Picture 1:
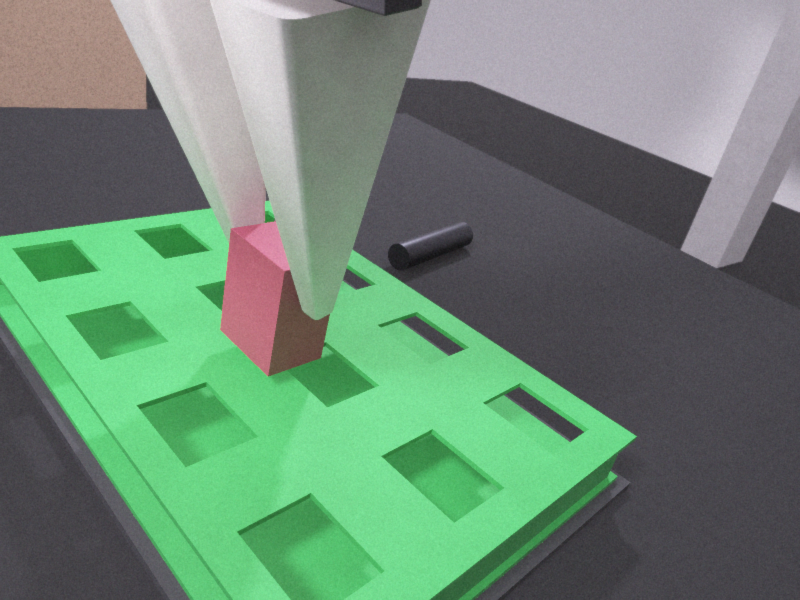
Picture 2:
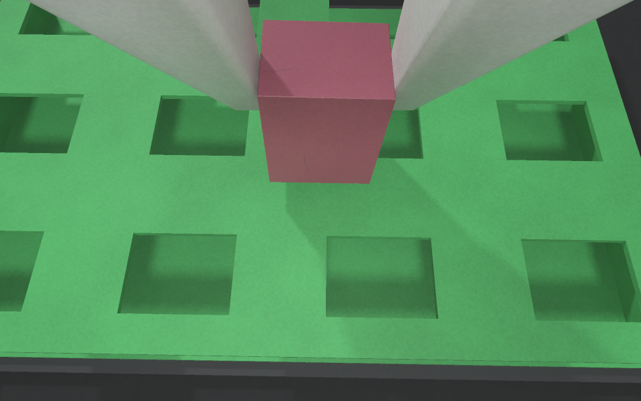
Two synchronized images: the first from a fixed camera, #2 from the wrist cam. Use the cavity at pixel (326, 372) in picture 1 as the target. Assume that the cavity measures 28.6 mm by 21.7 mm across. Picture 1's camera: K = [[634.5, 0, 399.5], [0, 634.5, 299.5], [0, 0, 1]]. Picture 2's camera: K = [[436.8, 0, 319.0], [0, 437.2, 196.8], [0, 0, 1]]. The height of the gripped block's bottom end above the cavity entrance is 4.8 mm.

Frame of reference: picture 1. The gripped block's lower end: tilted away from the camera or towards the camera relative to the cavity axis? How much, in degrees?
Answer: 1 degree away
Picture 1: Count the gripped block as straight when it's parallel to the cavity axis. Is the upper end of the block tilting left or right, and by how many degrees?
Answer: Right, 2 degrees
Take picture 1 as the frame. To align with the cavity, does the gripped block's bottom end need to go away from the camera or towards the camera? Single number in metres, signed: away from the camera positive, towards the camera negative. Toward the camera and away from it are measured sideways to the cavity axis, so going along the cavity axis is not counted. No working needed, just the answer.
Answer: -0.005
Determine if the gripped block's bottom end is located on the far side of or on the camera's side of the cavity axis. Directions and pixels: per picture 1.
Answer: far side
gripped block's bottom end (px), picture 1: [270, 344]
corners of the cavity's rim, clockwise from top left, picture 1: [274, 359], [326, 342], [379, 385], [327, 407]
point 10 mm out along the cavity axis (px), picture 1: [330, 347]
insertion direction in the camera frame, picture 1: [-0.19, 0.86, 0.48]
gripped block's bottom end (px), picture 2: [319, 150]
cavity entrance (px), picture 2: [374, 127]
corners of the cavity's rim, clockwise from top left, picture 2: [328, 97], [418, 98], [423, 158], [327, 157]
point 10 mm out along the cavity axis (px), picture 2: [378, 107]
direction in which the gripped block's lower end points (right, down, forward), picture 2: [-0.04, 0.42, 0.90]
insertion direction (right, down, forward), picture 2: [0.00, 0.41, 0.91]
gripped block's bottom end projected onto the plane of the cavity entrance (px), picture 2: [319, 158]
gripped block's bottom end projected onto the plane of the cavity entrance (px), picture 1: [269, 356]
